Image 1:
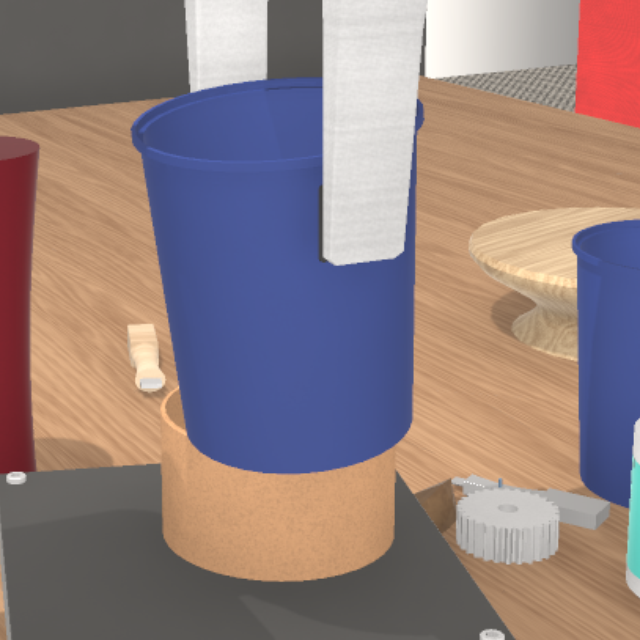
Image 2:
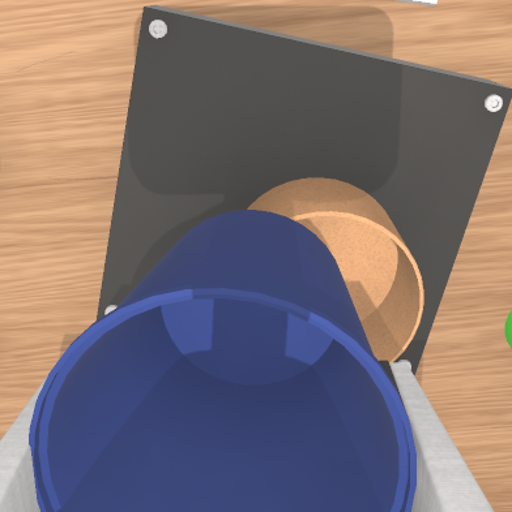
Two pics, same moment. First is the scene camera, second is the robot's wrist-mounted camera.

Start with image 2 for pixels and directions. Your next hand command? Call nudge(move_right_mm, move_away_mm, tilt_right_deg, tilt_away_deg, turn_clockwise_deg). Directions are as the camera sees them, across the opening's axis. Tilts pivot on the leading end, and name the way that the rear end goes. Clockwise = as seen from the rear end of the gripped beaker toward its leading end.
nudge(20.9, 6.5, 3, 6, 0)
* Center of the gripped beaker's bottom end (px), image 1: [298, 418]
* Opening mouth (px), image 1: [277, 405]
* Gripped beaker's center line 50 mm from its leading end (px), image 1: [283, 221]
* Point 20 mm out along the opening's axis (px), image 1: [277, 330]
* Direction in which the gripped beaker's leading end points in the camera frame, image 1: [0.10, 0.94, 0.33]
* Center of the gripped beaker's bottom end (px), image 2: [250, 301]
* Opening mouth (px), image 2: [324, 305]
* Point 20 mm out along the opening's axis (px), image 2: [332, 342]
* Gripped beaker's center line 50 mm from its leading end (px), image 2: [233, 393]
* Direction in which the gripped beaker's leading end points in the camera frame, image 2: [0.06, -0.22, 0.97]
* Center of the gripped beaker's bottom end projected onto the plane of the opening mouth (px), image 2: [251, 293]
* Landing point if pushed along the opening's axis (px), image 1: [298, 437]
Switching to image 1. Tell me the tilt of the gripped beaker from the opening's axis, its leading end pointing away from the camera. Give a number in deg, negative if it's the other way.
6
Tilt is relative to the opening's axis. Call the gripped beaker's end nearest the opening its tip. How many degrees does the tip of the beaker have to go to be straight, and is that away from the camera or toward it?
6°, toward the camera
